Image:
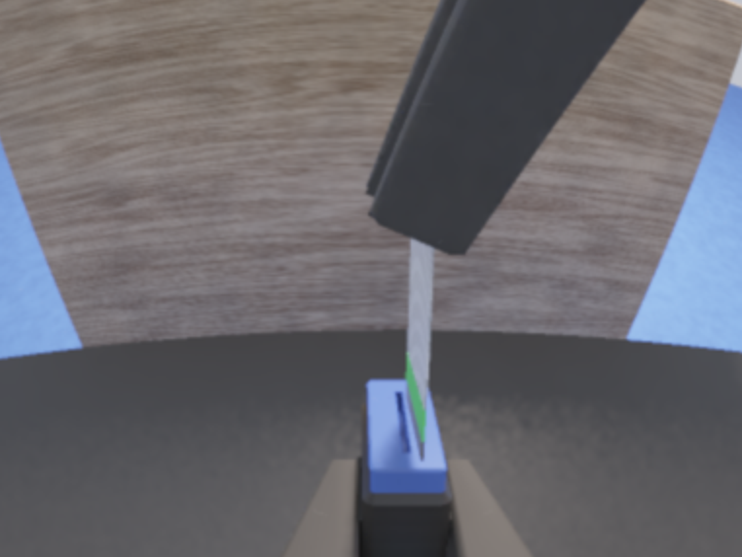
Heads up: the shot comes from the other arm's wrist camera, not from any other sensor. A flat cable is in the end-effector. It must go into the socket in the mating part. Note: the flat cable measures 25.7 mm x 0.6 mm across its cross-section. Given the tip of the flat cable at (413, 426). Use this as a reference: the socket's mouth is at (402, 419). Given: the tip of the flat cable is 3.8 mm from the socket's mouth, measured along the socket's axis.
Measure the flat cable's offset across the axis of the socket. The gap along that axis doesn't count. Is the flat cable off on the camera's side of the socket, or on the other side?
the camera's side
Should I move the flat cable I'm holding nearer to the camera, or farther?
I should move it farther.
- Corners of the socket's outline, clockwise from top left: (395, 391), (402, 391), (410, 452), (402, 452)
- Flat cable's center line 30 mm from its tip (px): (420, 272)
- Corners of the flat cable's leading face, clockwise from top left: (405, 397), (408, 397), (423, 460), (420, 460)
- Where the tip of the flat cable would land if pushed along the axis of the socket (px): (413, 443)
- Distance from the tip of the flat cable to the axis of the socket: 1.02 cm
